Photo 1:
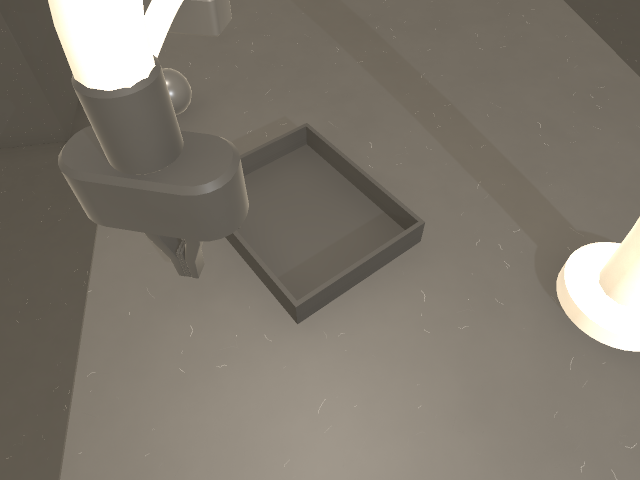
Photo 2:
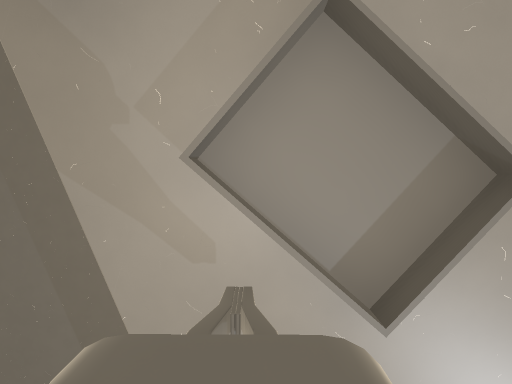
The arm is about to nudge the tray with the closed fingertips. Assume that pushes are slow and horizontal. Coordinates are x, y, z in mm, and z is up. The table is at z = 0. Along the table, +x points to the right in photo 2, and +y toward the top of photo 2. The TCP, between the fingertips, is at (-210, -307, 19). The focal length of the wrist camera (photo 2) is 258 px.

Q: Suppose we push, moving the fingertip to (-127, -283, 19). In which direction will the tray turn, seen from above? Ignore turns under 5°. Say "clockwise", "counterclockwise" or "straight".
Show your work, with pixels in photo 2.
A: The push goes from (239, 297) to (371, 261).
In photo 2, it goes mostly right.
The center of mass is at (349, 166). Projected to the push's height, it's at (356, 166).
The push's line passes below the center of mass.
Pushing right, below the center of mass, turns it counterclockwise.
Answer: counterclockwise

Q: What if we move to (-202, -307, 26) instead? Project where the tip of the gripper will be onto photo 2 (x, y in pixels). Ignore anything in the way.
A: (251, 302)
